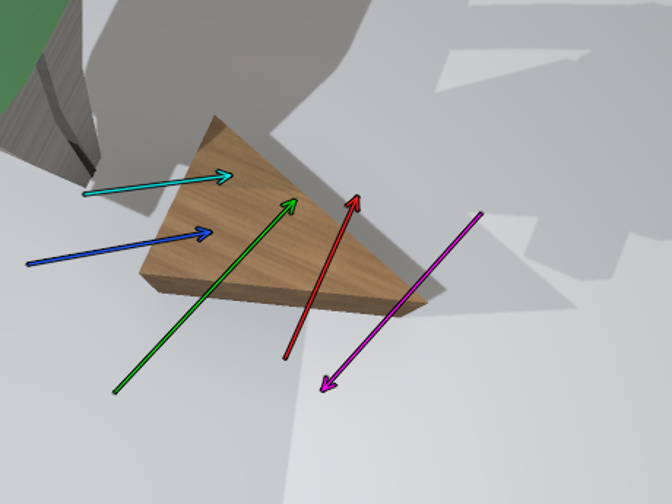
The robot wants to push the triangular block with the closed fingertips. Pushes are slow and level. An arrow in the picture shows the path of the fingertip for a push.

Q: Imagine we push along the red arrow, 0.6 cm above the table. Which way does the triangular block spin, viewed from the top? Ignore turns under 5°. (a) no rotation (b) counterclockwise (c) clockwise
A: b
